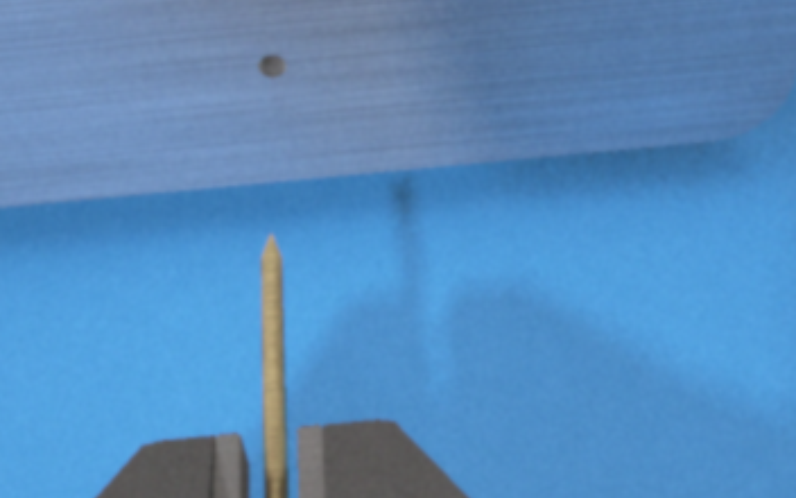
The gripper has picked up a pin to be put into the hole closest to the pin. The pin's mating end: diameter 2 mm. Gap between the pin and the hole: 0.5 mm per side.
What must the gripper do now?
It's lined up and straight, so guide it straight in.

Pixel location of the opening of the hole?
(272, 66)

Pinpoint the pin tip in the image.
(271, 235)

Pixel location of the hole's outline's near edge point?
(272, 54)

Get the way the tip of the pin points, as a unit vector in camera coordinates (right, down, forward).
[-0.09, -0.78, 0.62]

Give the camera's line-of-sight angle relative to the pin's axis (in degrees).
46°

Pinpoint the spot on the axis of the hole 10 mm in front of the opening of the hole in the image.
(273, 131)

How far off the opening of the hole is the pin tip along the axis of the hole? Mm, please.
24.2 mm

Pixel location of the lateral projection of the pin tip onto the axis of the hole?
(275, 236)

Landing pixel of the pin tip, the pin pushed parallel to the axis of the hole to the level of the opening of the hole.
(268, 66)
